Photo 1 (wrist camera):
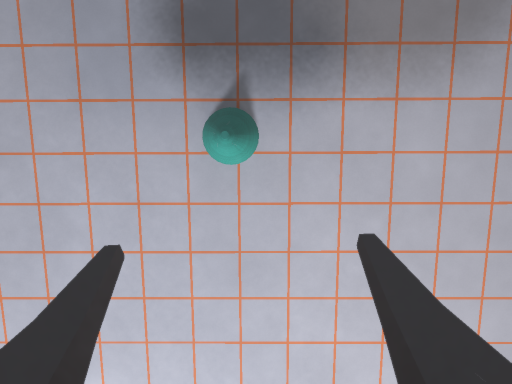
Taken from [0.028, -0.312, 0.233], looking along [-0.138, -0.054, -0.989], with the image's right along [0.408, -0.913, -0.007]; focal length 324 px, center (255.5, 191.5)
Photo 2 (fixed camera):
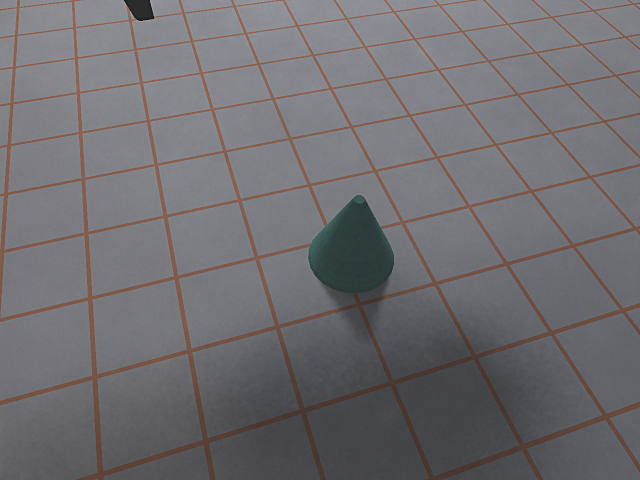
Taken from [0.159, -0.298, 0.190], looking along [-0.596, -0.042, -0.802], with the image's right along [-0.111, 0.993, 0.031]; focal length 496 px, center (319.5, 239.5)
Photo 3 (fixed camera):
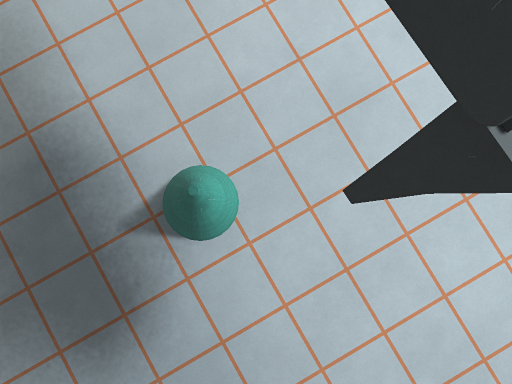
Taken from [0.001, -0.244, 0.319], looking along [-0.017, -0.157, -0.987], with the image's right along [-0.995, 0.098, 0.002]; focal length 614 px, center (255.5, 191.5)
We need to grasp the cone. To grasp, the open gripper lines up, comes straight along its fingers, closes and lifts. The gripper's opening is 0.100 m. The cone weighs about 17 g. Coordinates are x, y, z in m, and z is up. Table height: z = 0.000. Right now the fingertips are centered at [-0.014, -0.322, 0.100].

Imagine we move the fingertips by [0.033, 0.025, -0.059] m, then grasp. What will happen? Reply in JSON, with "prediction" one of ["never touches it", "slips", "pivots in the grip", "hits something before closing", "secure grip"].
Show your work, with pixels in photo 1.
Open fingertips: [144, 151] and [314, 142]
Their height above the table: 0.041 m
Way in: clear.
Between the pads: nothing. They close 0.003 m short of it.
Answer: {"prediction": "never touches it"}

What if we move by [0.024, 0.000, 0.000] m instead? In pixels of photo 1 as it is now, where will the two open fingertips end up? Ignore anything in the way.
[142, 199] and [384, 187]

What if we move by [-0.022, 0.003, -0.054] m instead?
[141, 250] and [308, 243]

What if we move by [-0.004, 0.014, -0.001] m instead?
[89, 243] and [322, 232]

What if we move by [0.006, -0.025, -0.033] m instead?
[196, 237] and [386, 228]
